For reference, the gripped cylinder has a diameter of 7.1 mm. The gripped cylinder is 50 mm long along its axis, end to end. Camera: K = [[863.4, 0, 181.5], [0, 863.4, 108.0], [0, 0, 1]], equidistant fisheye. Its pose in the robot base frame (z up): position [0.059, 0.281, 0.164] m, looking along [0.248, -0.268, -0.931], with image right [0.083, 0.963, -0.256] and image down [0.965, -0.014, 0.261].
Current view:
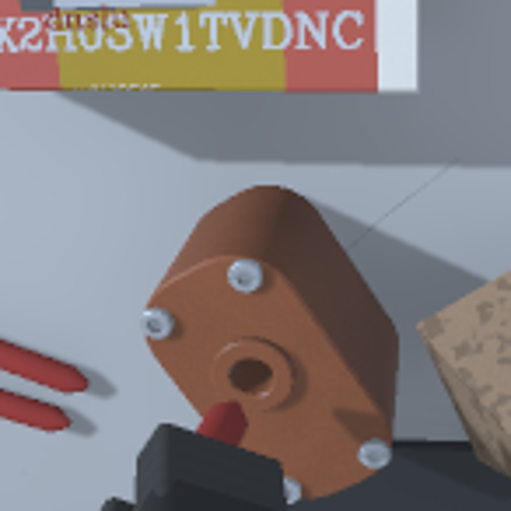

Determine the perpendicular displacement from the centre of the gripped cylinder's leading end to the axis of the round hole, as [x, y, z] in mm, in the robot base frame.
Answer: [0.4, 1.0, 0.0]

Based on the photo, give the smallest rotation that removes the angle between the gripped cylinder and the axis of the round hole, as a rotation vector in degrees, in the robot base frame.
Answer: [-6, -1, 0]

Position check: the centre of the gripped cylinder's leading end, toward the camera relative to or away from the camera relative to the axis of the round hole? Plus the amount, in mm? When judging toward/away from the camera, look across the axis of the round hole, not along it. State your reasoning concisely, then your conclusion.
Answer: Tip at [234, 406], round hole at [252, 378]
Gap along the axis ≈ 9.6 mm
Pushed straight in, it lands at [246, 375]
Its miss has a component of 0.2 px toward the camera
Scale that way ≈ 4.64 px/mm
Offset = 0.2 / 4.64 = 0.0 mm
Final answer: 0.0 mm

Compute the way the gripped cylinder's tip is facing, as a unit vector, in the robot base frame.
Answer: [-0.02, 0.10, -0.99]

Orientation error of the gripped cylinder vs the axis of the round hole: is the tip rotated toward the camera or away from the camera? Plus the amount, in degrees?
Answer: toward, 3°

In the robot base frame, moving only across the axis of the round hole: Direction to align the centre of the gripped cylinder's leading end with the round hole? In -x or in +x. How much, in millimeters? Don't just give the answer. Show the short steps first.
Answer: Move right ≈ 1.1 mm, along [0.33, 0.95, 0.00]
Move away from the camera ≈ 0.0 mm, along [0.95, -0.33, 0.00]
x: 1.1 × 0.33 + 0.0 × 0.95 = 0.4 mm
Final answer: +x, 0.4 mm

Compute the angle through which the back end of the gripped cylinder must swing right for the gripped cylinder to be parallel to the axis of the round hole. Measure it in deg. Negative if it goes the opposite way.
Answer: 5
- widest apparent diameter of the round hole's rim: 44 px
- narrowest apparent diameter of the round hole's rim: 35 px
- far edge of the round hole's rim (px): [246, 394]
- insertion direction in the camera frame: [0.26, -0.26, 0.93]
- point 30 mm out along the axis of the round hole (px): [213, 485]
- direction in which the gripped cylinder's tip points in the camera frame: [0.35, -0.28, 0.89]
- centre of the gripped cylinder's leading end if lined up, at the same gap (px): [241, 408]
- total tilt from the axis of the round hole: 6°
